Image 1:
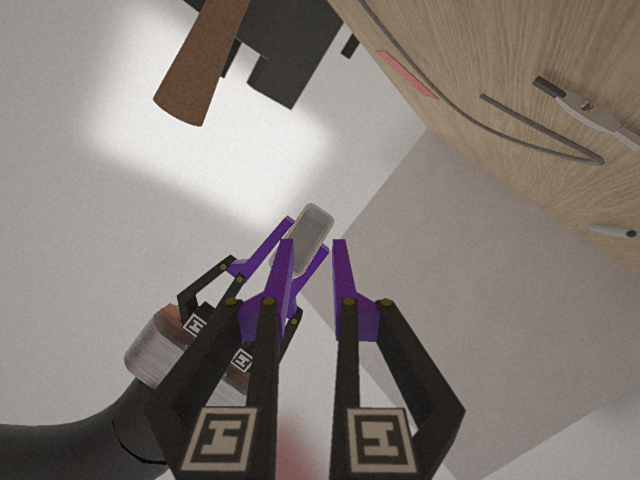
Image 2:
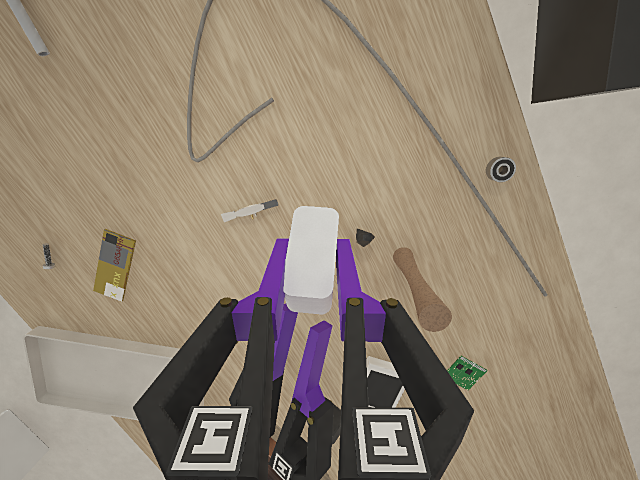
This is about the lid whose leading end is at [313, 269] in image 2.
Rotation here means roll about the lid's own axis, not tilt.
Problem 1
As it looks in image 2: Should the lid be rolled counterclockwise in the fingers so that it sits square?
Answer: yes
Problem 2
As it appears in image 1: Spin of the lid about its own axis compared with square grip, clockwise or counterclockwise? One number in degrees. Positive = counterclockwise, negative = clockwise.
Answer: 5
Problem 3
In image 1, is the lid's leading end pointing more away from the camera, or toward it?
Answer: toward
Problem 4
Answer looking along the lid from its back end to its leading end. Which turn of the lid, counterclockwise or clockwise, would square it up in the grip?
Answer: counterclockwise
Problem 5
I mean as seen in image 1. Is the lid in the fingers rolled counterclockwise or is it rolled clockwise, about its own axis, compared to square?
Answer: counterclockwise
